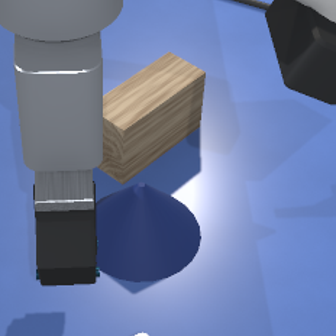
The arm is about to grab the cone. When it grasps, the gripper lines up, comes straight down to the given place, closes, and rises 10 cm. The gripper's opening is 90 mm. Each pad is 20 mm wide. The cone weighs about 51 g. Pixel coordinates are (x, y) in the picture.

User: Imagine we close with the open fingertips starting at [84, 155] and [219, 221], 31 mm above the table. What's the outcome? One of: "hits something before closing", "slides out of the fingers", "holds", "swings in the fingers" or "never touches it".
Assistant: slides out of the fingers
